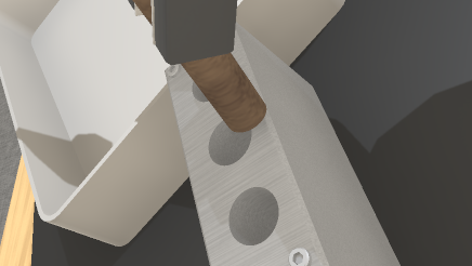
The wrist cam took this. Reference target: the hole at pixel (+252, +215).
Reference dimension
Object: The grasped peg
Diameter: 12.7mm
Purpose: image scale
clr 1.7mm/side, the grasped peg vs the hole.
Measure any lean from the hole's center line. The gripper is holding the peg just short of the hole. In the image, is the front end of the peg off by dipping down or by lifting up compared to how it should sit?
down

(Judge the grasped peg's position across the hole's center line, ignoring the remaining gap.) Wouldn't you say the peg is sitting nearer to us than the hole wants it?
No

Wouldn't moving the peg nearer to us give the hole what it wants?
Yes

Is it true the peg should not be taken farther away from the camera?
Yes

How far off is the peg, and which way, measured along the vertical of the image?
23.2 mm toward the top

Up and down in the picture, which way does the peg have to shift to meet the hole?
Down

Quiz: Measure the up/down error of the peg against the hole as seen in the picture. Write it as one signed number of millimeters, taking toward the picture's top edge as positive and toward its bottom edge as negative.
+23.2 mm
